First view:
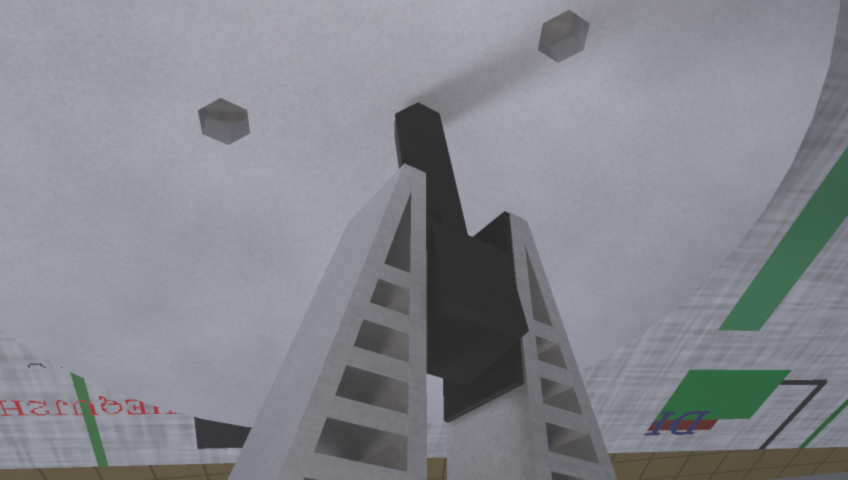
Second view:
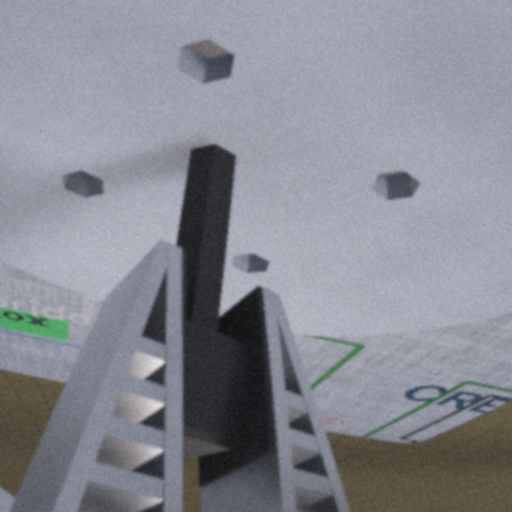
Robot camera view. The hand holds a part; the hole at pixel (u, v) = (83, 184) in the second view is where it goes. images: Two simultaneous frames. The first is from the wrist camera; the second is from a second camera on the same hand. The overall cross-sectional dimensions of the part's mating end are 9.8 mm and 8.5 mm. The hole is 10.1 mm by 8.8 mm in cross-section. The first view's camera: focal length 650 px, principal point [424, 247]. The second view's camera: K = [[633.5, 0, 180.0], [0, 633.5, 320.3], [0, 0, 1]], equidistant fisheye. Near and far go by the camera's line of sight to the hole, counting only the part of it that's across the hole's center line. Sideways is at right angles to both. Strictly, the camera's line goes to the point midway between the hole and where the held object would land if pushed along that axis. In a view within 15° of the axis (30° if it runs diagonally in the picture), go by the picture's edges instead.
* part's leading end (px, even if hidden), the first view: [416, 122]
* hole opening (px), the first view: [563, 37]
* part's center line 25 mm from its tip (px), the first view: [431, 207]
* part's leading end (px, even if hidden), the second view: [212, 157]
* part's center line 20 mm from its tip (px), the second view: [200, 247]
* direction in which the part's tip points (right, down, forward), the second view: [0.13, -0.89, 0.43]
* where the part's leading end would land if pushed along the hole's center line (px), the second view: [213, 152]
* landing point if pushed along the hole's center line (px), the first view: [415, 119]
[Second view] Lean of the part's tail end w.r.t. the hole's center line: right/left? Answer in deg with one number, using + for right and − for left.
+1
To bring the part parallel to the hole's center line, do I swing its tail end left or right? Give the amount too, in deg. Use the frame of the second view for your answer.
1 degree left
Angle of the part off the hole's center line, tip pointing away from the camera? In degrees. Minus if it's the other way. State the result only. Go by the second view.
+2
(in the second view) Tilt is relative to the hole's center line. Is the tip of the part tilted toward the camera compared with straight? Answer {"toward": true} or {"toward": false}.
{"toward": false}
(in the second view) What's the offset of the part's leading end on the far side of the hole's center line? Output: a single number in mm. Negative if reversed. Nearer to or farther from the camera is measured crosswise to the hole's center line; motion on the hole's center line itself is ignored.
-19.7
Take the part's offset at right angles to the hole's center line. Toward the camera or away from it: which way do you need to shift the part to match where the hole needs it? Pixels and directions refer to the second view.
Away
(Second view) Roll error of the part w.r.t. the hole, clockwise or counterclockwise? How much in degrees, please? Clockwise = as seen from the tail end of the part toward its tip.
0 degrees
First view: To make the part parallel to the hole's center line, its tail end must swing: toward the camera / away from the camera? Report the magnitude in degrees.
1 degree toward
